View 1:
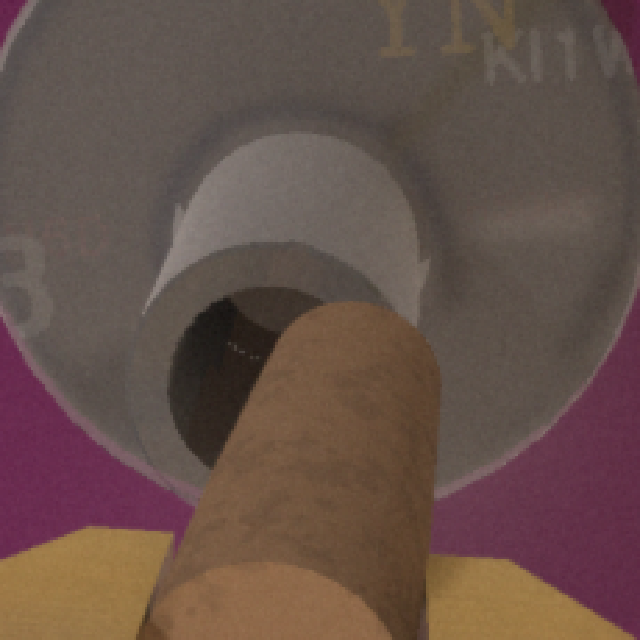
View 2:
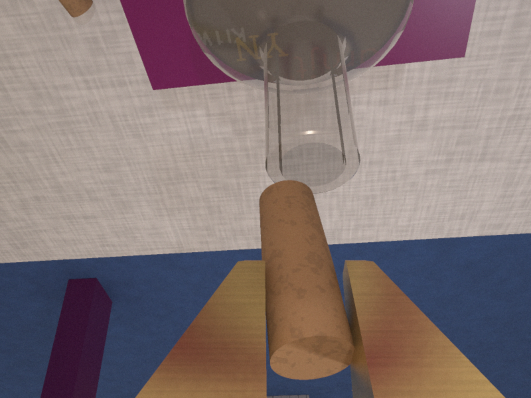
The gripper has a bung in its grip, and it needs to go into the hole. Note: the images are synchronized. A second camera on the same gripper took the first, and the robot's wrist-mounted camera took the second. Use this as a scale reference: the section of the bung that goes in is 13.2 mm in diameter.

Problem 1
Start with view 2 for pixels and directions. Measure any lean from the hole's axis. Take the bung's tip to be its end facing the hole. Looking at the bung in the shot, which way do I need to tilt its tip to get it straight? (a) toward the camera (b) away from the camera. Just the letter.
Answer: a
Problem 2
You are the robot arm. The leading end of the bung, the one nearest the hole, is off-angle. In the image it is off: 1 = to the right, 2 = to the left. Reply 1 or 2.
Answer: 2
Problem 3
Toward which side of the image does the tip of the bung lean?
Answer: Left
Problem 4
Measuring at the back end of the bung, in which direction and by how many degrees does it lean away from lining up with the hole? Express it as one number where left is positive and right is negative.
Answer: -5°
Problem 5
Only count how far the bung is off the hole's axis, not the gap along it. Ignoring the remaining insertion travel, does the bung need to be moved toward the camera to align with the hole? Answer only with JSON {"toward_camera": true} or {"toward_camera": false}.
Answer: {"toward_camera": true}
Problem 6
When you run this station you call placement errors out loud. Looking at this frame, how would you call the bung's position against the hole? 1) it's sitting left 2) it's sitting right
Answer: 1
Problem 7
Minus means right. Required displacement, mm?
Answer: -6 mm
